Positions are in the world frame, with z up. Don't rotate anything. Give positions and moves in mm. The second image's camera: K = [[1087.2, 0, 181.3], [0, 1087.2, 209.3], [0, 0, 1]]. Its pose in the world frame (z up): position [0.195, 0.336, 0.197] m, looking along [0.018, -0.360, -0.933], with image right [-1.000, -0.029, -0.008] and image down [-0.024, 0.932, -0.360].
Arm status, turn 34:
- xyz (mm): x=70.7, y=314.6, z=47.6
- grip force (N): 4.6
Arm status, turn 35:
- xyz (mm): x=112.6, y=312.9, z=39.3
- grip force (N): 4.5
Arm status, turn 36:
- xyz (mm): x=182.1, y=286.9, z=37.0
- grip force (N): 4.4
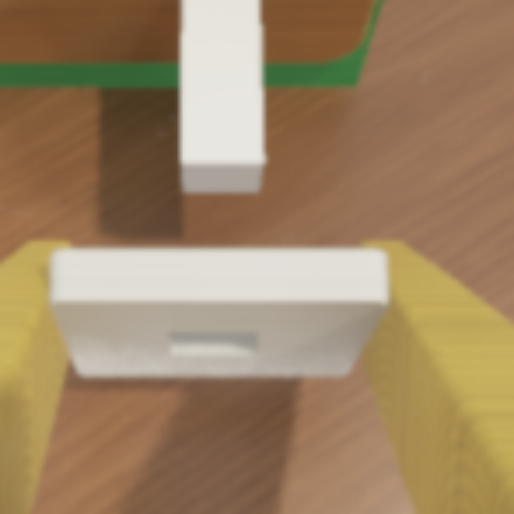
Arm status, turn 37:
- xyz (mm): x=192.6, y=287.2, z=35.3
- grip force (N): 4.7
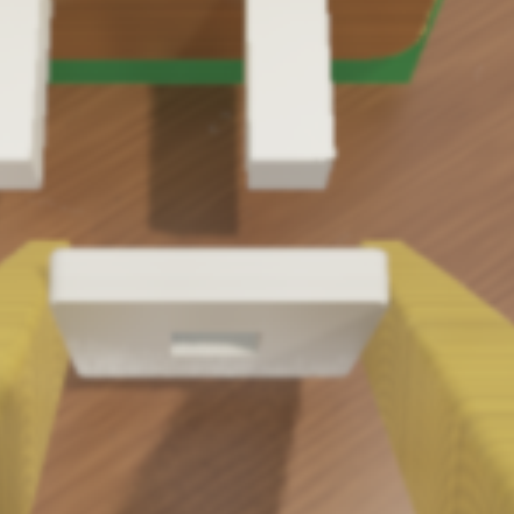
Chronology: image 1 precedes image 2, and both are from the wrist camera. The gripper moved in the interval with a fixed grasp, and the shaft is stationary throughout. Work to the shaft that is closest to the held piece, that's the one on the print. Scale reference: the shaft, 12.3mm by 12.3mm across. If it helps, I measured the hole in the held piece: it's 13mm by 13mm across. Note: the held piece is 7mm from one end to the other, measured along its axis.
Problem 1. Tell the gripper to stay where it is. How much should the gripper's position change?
x=0.0, y=0.0, z=0.0
